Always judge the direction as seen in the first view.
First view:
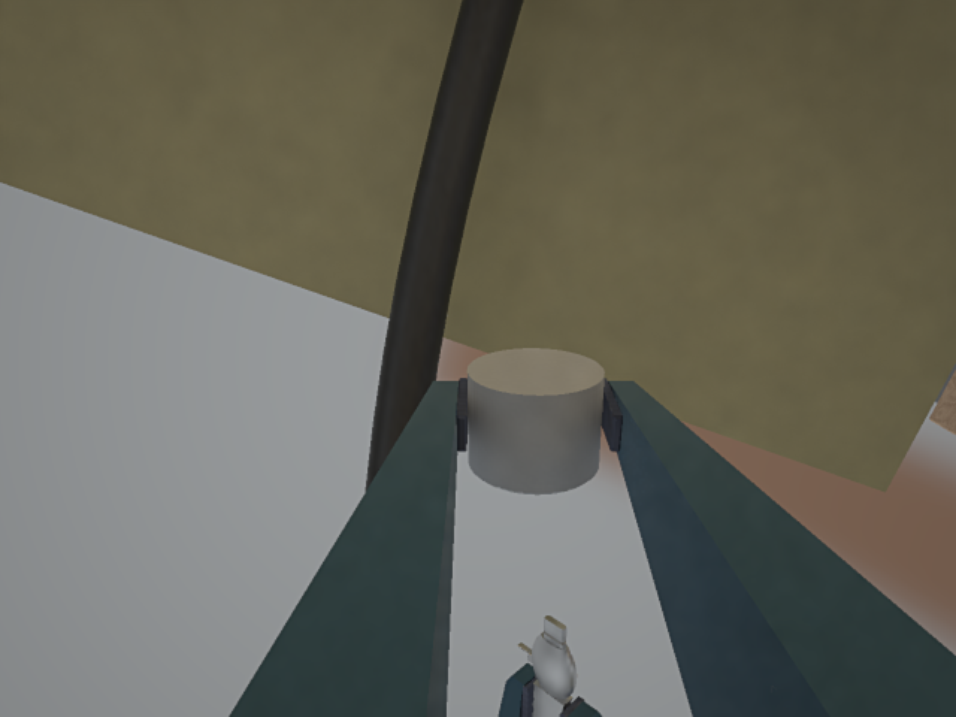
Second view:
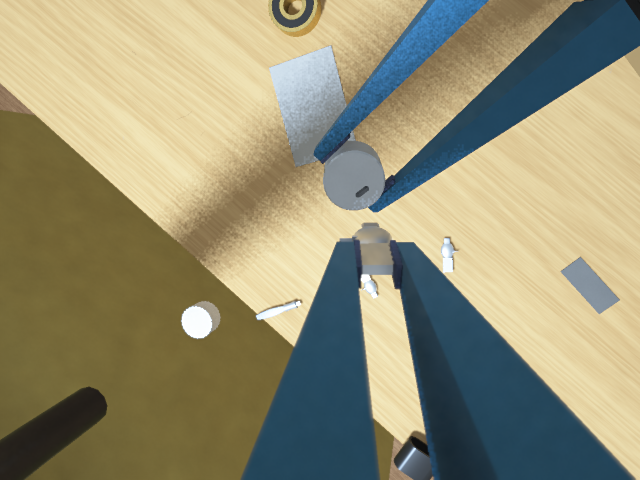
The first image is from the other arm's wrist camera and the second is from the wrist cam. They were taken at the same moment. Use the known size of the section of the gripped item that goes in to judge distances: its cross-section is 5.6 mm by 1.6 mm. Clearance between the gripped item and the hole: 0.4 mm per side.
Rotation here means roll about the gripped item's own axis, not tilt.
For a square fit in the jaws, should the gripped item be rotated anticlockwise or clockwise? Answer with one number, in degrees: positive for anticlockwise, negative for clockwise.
+1.5

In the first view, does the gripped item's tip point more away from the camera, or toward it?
Toward

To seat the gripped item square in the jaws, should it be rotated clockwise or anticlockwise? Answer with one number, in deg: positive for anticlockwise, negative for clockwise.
+1.5
